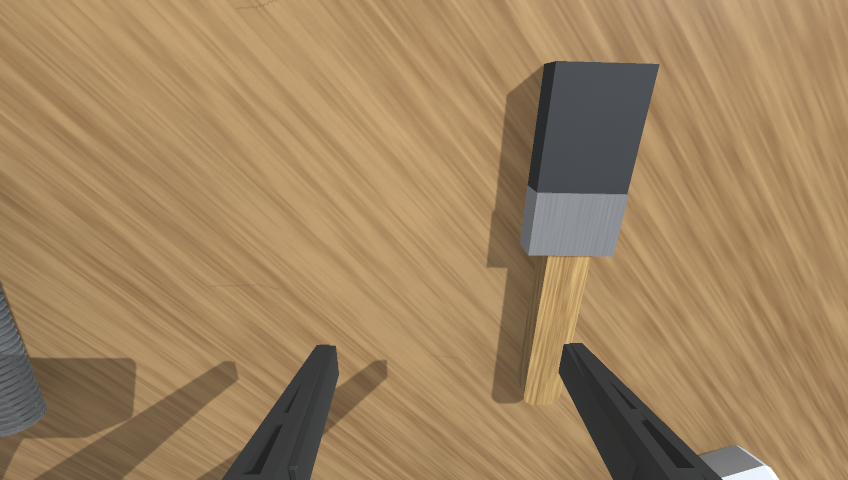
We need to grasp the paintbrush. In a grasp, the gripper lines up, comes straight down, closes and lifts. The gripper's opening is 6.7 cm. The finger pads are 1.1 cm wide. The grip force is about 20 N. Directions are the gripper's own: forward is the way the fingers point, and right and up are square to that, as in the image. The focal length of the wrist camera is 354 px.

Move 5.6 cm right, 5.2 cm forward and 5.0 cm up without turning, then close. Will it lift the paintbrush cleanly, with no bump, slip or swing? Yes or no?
Yes
